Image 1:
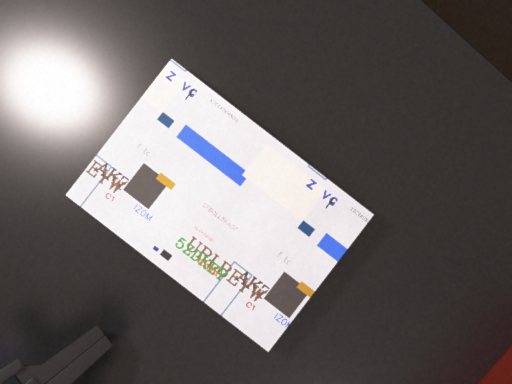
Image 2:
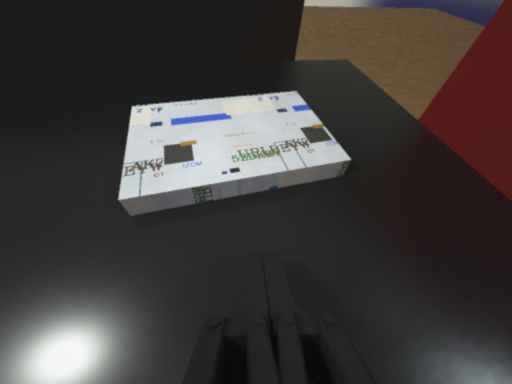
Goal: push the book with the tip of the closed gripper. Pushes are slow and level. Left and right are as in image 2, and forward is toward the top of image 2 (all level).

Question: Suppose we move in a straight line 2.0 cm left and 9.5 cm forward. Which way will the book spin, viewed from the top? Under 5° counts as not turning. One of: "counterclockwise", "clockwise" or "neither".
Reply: neither
